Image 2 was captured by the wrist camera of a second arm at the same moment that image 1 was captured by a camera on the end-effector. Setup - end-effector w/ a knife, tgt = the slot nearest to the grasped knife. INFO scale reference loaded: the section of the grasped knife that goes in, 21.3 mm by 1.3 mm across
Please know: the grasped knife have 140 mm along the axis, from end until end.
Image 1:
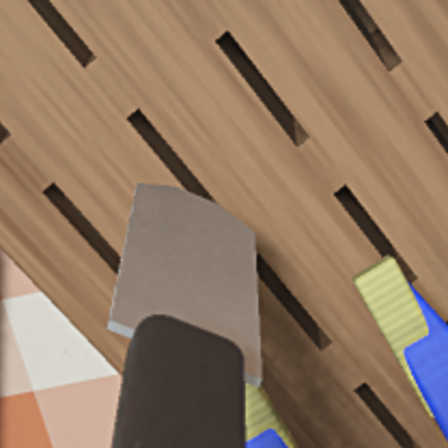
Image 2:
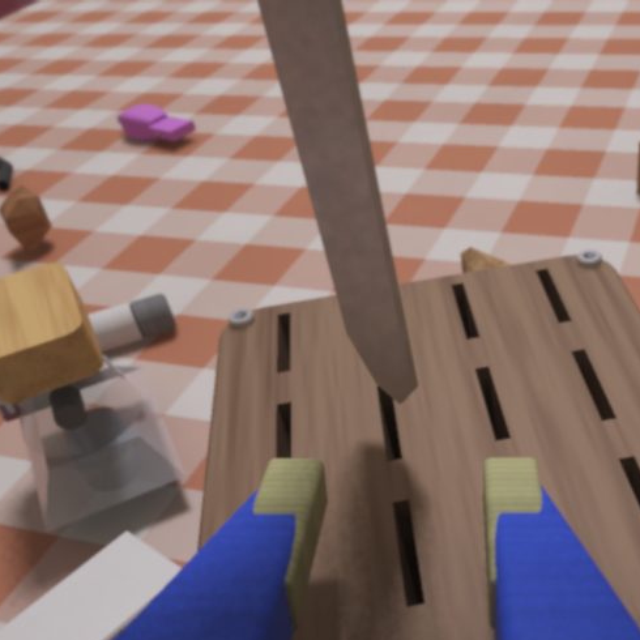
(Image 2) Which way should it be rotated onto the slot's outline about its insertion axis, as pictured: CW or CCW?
CW
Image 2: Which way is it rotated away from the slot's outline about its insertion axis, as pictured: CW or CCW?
CCW
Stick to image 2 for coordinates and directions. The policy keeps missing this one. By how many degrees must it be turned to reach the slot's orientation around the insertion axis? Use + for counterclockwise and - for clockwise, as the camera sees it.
-28°
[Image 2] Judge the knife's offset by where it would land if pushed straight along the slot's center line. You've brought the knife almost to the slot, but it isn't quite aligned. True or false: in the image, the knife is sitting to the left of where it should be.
False
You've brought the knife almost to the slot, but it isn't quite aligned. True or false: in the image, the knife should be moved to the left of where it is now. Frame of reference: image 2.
True
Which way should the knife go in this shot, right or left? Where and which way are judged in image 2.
It should go left.
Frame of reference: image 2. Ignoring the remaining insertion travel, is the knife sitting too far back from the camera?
No.
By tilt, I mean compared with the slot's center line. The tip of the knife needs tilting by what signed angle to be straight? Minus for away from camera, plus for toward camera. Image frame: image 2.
+2°
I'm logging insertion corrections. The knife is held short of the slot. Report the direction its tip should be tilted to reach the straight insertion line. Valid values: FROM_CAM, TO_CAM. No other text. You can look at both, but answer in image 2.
TO_CAM
